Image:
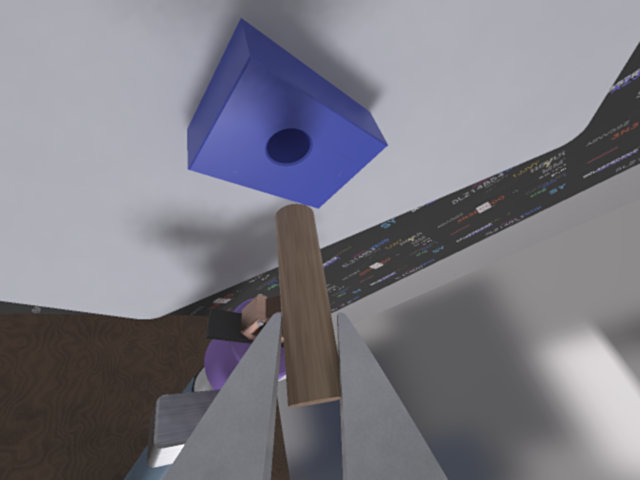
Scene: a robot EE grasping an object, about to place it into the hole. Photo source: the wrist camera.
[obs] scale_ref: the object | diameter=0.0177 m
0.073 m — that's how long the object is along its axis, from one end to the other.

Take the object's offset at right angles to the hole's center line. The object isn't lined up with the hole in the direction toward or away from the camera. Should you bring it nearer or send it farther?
Nearer
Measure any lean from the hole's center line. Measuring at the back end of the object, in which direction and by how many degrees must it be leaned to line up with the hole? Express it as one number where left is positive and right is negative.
-6°
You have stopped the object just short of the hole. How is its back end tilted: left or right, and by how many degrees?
Left, 6°
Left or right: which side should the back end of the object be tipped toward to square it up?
Right
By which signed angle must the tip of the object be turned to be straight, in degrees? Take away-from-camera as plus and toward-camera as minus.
-5°
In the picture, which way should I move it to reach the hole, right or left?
right
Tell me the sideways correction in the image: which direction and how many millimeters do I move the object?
Right, 5.8 mm
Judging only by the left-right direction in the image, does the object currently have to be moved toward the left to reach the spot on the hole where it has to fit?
No
